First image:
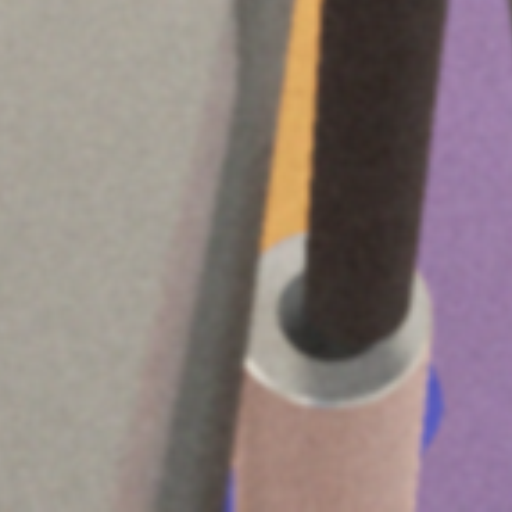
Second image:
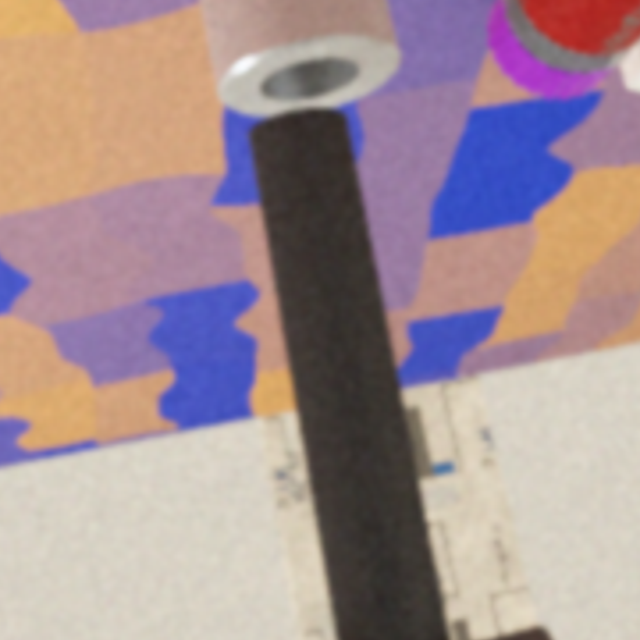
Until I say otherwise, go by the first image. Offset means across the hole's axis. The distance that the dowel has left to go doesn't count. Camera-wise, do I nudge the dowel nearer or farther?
farther
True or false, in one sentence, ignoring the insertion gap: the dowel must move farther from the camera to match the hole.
True, it must move farther from the camera.
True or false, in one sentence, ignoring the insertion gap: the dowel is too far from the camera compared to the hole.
False, it is not too far from the camera.
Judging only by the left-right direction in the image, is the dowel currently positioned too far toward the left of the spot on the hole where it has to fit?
No
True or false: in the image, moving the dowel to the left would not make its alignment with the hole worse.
True
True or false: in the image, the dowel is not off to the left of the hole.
True
